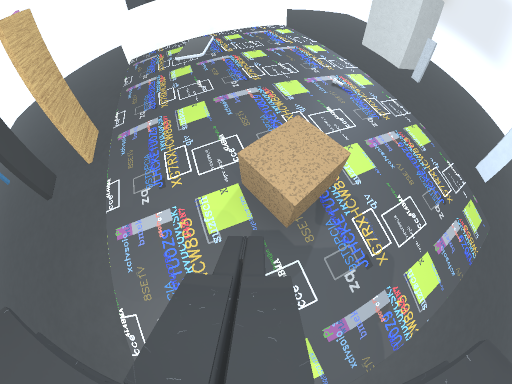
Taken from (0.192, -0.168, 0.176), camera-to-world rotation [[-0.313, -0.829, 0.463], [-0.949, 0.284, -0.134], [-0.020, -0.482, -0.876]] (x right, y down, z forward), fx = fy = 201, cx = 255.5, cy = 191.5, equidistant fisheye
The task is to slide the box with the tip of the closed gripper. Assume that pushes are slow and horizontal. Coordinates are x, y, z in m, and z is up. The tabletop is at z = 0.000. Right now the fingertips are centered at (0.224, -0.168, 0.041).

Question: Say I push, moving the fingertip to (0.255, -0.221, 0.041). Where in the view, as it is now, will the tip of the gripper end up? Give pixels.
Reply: (299, 188)

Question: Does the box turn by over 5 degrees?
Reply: Yes

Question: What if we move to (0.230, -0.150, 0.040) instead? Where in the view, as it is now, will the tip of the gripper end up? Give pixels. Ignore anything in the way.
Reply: (218, 246)

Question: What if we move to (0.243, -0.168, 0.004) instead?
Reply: (242, 237)

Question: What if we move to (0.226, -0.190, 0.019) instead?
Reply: (272, 242)
